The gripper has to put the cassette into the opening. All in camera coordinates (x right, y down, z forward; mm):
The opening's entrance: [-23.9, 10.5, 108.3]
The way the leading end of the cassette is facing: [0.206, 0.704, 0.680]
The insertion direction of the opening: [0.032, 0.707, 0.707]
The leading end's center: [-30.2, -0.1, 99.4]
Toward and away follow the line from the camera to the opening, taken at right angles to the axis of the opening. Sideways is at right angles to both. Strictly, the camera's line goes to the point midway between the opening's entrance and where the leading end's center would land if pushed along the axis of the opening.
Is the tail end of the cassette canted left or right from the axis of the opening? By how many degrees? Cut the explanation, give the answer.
left, 9°
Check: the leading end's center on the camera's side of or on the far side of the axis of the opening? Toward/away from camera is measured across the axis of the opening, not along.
far side
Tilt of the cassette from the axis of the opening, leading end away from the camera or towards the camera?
towards
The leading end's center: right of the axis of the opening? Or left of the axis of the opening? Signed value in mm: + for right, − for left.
-5
